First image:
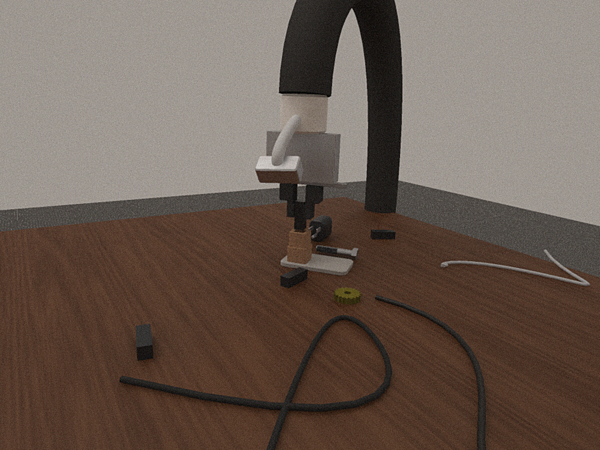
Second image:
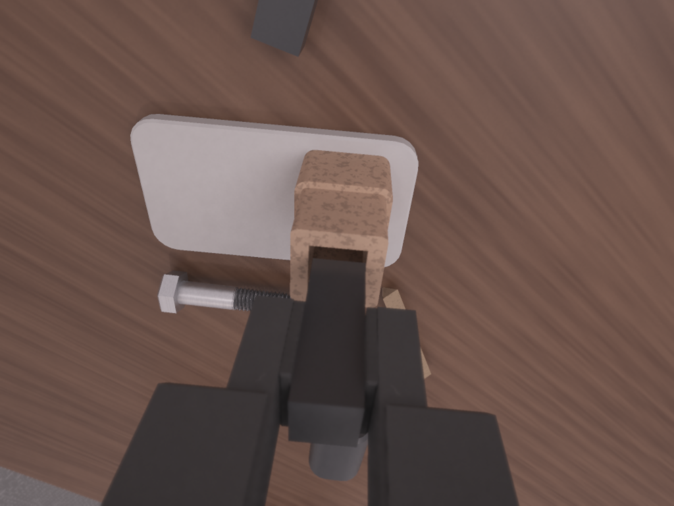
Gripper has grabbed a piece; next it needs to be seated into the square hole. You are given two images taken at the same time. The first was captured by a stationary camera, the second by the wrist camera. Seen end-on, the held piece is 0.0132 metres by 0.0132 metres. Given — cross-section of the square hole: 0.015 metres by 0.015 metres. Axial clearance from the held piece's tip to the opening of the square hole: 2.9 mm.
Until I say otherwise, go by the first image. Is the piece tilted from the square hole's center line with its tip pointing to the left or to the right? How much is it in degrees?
0 deg
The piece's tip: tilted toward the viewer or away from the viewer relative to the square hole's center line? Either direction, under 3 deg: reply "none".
none
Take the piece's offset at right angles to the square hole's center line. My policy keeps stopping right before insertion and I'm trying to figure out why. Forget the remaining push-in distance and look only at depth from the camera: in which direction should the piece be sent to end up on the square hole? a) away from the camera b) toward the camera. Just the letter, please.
b
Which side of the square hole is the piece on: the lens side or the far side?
the far side
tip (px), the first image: (300, 228)
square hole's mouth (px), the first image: (300, 230)
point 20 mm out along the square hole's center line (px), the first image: (300, 216)
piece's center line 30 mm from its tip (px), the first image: (300, 207)
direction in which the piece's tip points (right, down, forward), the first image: [-0.03, 0.96, 0.27]
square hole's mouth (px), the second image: (336, 270)
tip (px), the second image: (337, 280)
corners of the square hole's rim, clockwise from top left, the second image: (308, 245), (368, 251), (362, 294), (307, 289)
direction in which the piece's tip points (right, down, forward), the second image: [0.06, -0.60, 0.80]
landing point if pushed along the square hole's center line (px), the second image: (338, 273)
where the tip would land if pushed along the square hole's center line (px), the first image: (300, 230)
